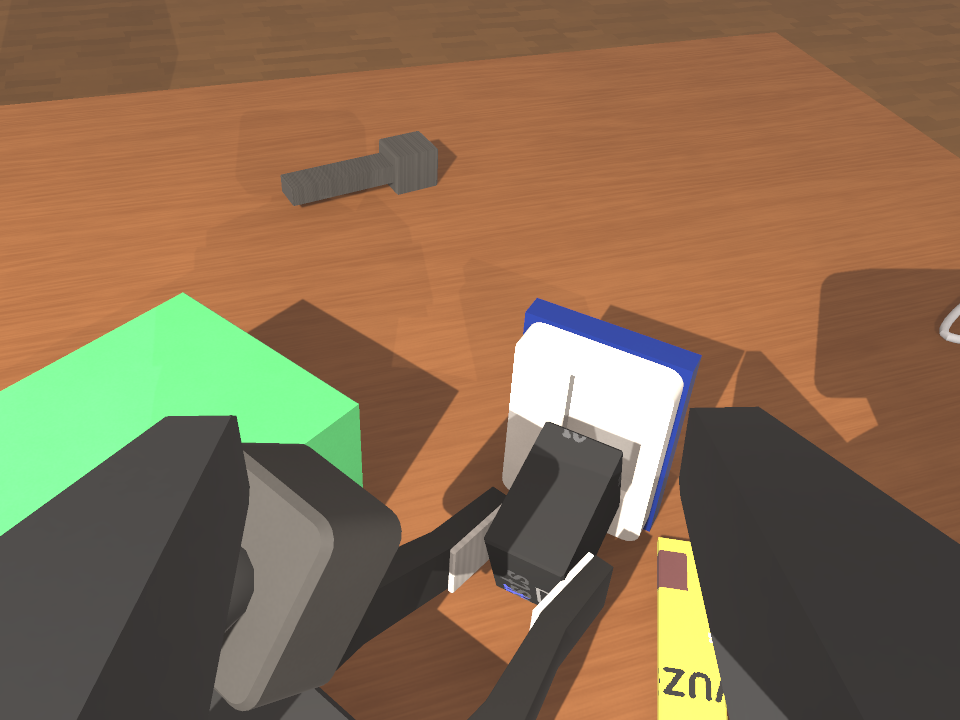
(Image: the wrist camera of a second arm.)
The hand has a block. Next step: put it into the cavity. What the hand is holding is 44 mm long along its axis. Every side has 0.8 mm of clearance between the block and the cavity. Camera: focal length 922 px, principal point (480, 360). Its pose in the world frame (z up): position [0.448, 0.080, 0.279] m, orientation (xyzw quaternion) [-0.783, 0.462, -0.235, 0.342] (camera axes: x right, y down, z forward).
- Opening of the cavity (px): (598, 439)
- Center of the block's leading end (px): (585, 463)
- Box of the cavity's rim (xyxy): [554, 378, 648, 497]
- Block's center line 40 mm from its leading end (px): (532, 569)
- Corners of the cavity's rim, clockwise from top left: (568, 378), (648, 408), (627, 497), (554, 467)
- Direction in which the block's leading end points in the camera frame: [0.46, -0.77, 0.43]
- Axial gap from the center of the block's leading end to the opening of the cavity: 0.009 m
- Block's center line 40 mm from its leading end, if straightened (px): (534, 548)
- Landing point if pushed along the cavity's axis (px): (595, 445)
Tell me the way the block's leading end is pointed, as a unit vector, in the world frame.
[0.95, -0.01, 0.32]
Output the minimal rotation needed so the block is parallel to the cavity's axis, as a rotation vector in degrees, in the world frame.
[0, 19, 0]
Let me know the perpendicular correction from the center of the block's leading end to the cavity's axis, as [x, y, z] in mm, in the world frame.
[0.0, -0.5, 3.2]
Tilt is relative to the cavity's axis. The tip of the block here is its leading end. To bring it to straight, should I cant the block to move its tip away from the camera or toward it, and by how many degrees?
Tip away from the camera, 18°
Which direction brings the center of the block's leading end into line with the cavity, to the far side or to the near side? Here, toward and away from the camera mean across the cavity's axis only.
Near side
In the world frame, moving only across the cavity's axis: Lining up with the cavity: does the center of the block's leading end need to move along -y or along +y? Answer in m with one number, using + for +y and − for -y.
-0.001
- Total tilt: 19 deg
